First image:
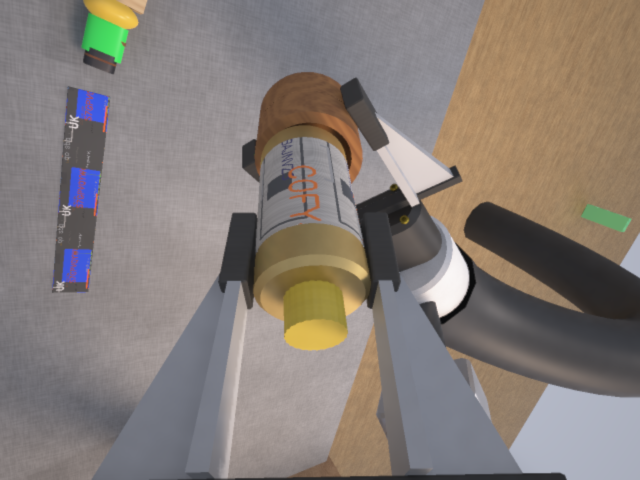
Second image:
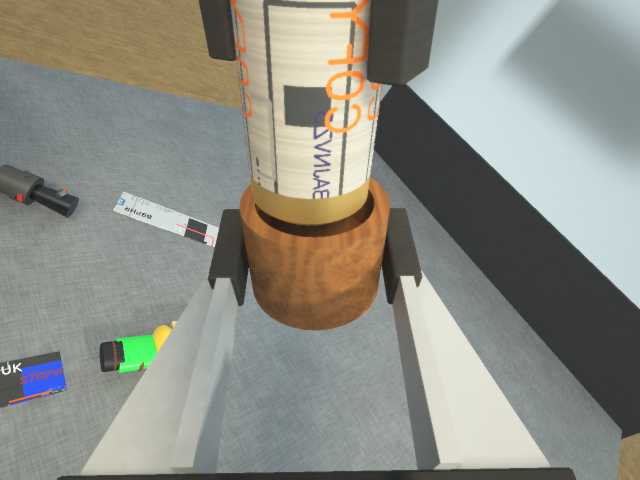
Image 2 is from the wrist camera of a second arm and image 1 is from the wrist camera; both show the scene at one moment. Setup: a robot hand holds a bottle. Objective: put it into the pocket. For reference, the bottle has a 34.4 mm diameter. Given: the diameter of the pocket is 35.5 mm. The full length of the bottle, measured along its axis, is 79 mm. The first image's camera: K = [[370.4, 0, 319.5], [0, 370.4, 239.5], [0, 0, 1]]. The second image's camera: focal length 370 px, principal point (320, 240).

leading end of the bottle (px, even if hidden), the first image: (303, 160)
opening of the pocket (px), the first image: (309, 161)
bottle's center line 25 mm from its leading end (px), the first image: (306, 201)
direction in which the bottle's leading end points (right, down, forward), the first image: [-0.07, -0.74, 0.67]
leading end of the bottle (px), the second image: (309, 194)
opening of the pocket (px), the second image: (314, 199)
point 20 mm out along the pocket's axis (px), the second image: (314, 136)
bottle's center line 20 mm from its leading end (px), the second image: (310, 131)
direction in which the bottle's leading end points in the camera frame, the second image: [-0.03, 0.76, 0.65]
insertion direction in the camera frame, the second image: [0.00, 0.77, 0.64]
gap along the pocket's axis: 0.6 mm
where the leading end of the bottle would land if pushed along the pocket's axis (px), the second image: (309, 196)
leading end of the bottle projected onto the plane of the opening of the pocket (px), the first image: (303, 159)

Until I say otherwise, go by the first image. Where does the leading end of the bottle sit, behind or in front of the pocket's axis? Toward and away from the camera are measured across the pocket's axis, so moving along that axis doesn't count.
in front

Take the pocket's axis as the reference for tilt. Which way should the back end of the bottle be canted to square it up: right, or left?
It should be canted left.

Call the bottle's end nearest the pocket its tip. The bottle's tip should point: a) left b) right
b

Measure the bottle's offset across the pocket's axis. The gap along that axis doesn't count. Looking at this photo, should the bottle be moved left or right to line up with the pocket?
It should be moved right.

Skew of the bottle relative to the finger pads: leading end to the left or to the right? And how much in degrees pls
3.2° left

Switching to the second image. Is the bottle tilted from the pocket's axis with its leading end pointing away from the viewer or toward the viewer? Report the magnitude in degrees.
0.7° away
